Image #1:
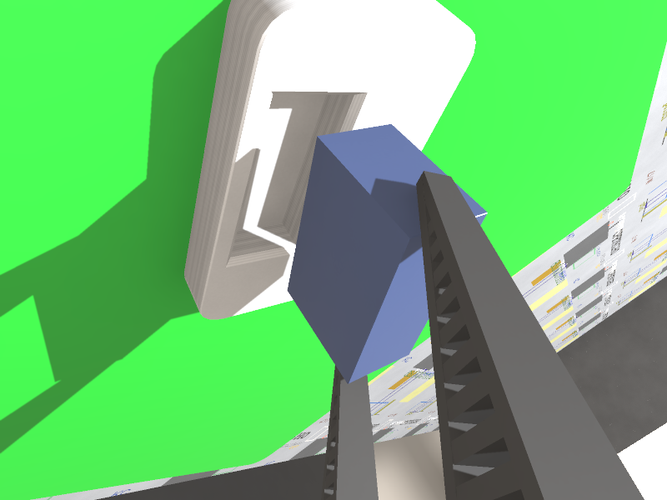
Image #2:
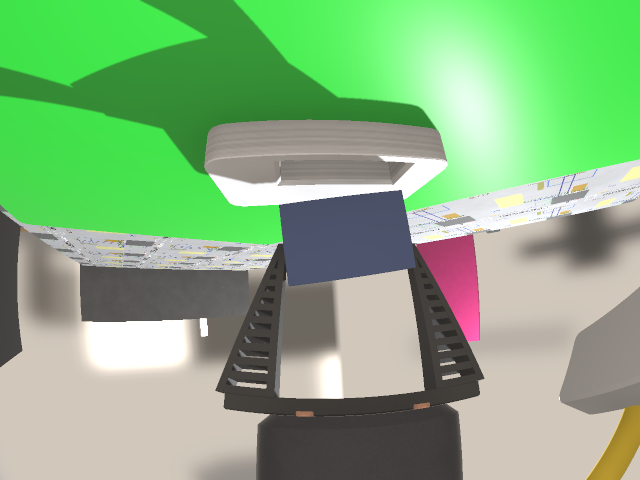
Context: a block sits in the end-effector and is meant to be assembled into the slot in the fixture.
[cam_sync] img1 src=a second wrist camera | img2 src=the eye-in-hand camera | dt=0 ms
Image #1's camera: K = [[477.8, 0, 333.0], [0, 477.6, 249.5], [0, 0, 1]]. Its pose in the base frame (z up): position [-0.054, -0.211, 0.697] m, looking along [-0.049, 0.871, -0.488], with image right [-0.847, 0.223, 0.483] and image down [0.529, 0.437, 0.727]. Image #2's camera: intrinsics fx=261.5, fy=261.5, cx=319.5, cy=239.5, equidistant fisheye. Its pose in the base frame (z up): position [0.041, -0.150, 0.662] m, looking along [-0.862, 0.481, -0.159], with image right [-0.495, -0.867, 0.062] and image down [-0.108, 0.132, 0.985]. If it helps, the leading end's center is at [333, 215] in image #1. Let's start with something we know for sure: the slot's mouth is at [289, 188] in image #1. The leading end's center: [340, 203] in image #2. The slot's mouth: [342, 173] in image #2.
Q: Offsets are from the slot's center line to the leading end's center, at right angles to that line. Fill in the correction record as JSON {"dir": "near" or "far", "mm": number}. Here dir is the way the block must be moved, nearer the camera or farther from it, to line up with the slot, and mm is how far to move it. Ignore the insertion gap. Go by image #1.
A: {"dir": "near", "mm": 6}

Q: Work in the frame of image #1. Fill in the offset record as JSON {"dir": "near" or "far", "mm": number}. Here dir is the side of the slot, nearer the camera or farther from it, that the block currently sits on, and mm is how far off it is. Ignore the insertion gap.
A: {"dir": "far", "mm": 6}

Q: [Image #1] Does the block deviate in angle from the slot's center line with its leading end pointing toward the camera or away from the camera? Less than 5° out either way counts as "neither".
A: neither

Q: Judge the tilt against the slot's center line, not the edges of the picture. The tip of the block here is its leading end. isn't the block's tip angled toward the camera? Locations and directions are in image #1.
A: no

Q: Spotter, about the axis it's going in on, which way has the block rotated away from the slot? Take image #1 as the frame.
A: Counterclockwise

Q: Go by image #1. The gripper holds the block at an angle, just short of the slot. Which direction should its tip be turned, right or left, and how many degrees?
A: Right, 3 degrees
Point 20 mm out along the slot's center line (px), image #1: [324, 241]
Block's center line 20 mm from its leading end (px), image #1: [374, 266]
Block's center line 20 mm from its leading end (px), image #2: [346, 245]
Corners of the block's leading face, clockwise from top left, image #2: [278, 204], [401, 189], [389, 202], [285, 216]
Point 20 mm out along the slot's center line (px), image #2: [346, 216]
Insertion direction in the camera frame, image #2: [-0.06, -0.99, 0.16]
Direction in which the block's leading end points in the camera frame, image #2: [-0.13, -0.98, 0.14]
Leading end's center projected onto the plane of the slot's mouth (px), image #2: [338, 180]
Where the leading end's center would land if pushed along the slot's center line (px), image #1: [314, 187]

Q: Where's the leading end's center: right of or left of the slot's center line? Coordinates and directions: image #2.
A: Left

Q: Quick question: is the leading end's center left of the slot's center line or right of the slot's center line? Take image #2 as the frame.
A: Left
